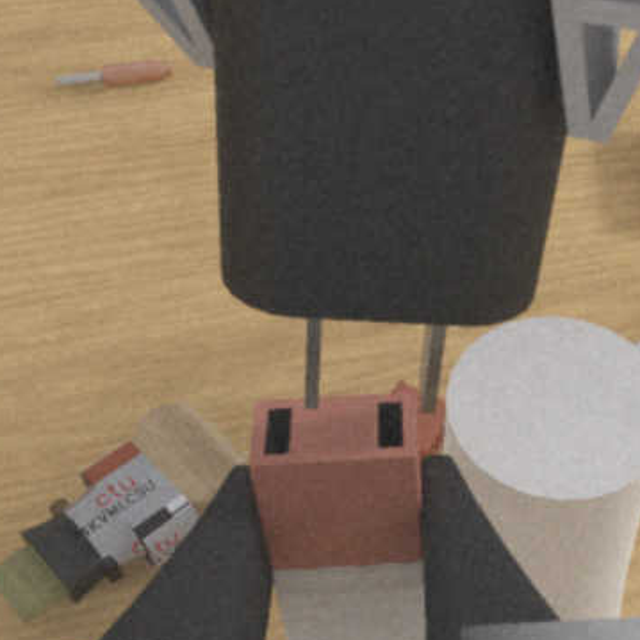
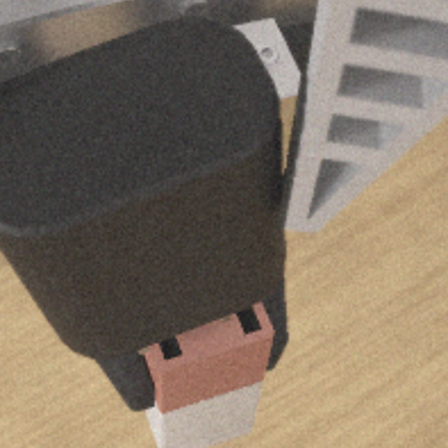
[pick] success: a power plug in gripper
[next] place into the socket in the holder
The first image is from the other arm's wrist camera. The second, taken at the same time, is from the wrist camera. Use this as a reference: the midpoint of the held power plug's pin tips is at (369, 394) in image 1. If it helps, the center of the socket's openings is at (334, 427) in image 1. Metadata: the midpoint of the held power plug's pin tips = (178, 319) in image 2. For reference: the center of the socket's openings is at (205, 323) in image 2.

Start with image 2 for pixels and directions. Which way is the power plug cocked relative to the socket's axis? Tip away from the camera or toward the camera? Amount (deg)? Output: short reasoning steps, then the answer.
Tip at (178, 319)
50 mm back along its center line: (112, 115)
If it were straight, that would be at (178, 91)
The difference has a component of 22.5 px toward the camera
At about 7.91 px/mm, that's 22.5 / 7.91 = 2.8 mm
Its tail end leans asin(2.8 / 50) = 3° that way, so its tip points away from the camera
Answer: 3° away

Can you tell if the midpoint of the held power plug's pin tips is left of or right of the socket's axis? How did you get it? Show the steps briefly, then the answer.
Tip at (178, 319), socket at (205, 323)
Gap along the axis ≈ 4.5 mm
Pushed straight in, it lands at (178, 332)
Its miss has a component of 26.4 px left
Scale that way ≈ 6.65 px/mm
Offset = 26.4 / 6.65 = 4.0 mm
Answer: Left

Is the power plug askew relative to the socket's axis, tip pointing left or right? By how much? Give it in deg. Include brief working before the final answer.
Tip at (178, 319)
50 mm back along its center line: (112, 115)
If it were straight, that would be at (178, 91)
The difference has a component of 64.5 px left
At about 10.48 px/mm, that's 64.5 / 10.48 = 6.2 mm
Its tail end leans asin(6.2 / 50) = 7° that way, so its tip points right
Answer: 7° right

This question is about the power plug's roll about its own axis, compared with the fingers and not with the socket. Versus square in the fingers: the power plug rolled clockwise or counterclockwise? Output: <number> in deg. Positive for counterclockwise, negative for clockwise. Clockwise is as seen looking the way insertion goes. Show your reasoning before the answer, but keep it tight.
Across its tip, its midline runs from (133, 337) to (224, 302)
Square in the fingers, that would run from (131, 315) to (227, 324)
So it's rolled about 29° counterclockwise
Answer: 29

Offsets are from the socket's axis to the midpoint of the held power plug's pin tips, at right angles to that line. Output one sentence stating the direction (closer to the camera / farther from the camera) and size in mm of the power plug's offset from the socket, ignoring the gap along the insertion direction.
The power plug is 1.7 mm closer to the camera.

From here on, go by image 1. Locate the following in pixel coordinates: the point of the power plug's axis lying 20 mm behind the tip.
(382, 242)

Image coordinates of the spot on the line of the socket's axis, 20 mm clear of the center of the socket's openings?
(315, 283)

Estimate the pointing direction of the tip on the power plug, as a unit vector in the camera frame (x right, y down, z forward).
[-0.13, 0.75, 0.64]

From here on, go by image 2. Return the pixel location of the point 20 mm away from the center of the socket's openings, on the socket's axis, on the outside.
(209, 256)

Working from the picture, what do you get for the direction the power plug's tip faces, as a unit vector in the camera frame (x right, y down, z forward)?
[0.12, 0.33, 0.93]

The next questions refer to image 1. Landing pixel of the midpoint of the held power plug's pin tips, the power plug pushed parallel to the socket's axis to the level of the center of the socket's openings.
(372, 424)

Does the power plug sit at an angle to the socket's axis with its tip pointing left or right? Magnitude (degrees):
8° left

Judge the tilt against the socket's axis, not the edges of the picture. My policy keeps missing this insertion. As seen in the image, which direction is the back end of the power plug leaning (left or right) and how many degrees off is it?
Right, 8 degrees
